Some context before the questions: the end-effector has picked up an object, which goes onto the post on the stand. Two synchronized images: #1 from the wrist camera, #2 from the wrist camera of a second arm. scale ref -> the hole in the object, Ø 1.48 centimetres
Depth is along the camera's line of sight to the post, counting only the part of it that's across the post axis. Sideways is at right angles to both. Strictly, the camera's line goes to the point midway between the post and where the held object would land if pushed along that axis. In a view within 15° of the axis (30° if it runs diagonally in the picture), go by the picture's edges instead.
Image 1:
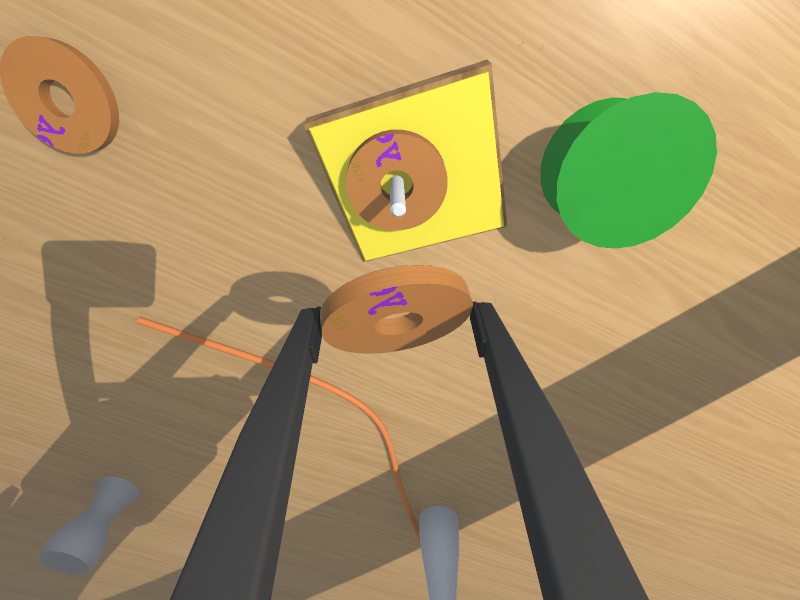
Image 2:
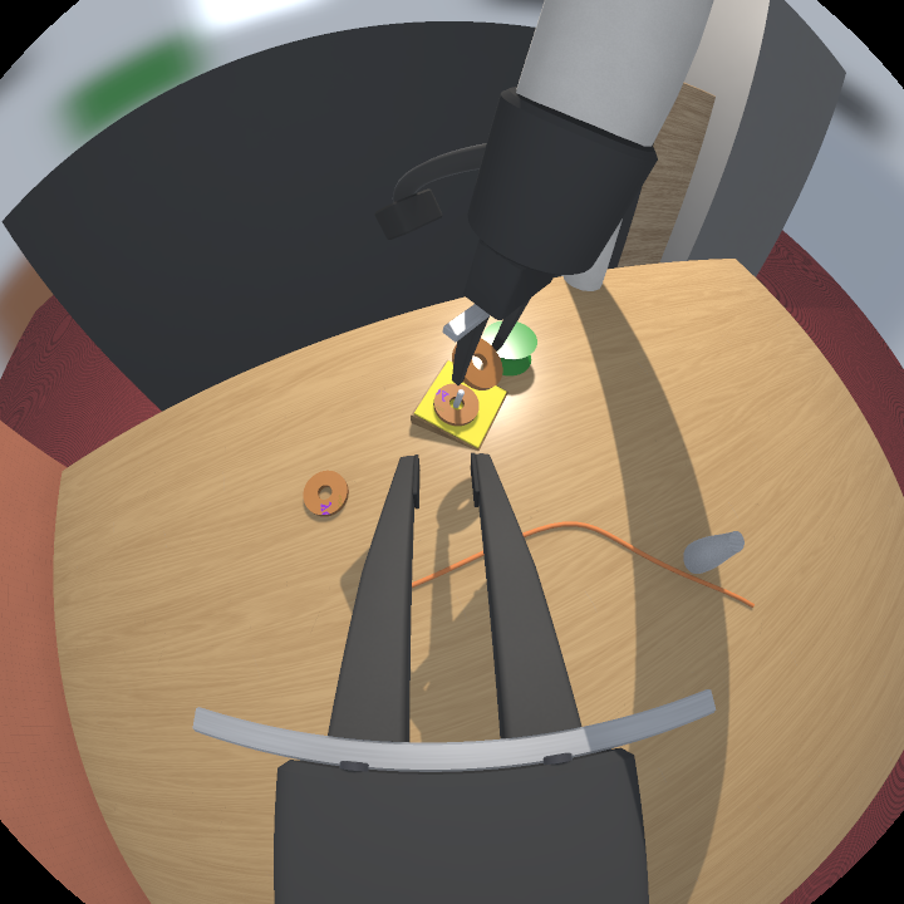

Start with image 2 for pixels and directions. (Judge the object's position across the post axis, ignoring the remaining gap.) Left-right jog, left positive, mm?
2.6 mm

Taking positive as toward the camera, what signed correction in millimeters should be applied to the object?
-3.5 mm

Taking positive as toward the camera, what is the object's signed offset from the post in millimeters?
+3.5 mm

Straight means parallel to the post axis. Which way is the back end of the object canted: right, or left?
It's canted right.

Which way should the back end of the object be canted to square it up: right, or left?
It should be canted left.

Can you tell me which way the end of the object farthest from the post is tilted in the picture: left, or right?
Right
